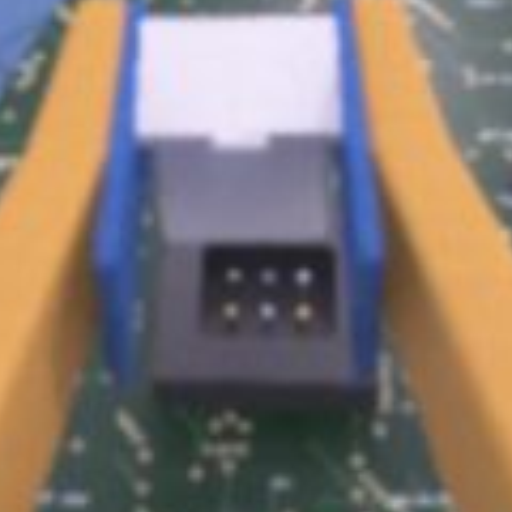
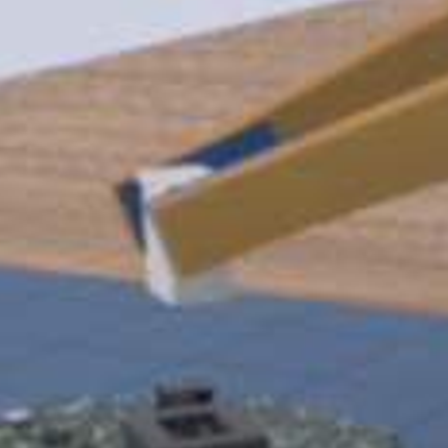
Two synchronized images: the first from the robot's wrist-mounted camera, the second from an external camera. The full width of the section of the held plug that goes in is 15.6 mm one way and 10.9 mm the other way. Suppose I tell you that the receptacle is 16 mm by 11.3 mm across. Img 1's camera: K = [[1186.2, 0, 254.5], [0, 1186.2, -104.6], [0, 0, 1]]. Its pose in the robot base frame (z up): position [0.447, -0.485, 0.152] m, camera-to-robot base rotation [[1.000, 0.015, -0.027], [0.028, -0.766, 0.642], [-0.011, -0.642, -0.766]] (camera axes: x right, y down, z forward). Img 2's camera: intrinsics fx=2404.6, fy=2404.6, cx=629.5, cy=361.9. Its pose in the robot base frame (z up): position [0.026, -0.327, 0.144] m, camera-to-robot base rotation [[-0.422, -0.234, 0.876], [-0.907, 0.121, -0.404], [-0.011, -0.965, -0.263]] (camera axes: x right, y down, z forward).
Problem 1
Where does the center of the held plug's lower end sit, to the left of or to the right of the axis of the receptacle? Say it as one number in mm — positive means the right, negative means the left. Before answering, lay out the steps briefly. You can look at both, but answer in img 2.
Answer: Lower end at [189, 295], receptacle at [194, 425]
Gap along the axis ≈ 25.2 mm
Pushed straight in, it lands at [197, 428]
Its miss has a component of 3.2 px to the right
Scale that way ≈ 5.53 px/mm
Offset = 3.2 / 5.53 = 0.6 mm
Final answer: +0.6
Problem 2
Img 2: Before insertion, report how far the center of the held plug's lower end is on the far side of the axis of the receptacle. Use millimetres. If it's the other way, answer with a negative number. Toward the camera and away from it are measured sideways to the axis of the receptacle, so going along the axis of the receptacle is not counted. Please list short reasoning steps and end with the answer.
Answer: Img 2: lower end at [189, 295], receptacle at [194, 425]
Img 1: lower end at [243, 189], receptacle at [268, 288]
Let g be the gap along the axis, d the offset away from img 2's camera, and s the offset to the right in img 2
s ≈ 0.6 mm
In img 2 it looks 23.5 mm out along the axis: 0.96 g + 0.28 d = 23.5
In img 1 it looks -2.4 mm across the axis (right is positive): 0.96 d - 0.27 s = -2.4
Solving: g = 25.2 mm, d = -2.3 mm
Final answer: -2.3
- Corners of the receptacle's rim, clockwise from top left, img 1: [202, 240], [336, 243], [337, 339], [196, 335]
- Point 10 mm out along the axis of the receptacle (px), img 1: [268, 253]
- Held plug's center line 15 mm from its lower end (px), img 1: [240, 114]
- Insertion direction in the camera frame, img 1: [0.01, 0.64, 0.77]
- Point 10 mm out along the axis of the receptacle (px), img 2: [191, 373]
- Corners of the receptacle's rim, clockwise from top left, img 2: [153, 418], [212, 410], [236, 432], [175, 440]
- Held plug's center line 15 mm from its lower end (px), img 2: [184, 213]
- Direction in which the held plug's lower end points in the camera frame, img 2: [0.01, 0.96, 0.26]
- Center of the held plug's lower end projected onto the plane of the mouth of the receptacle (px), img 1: [247, 287]
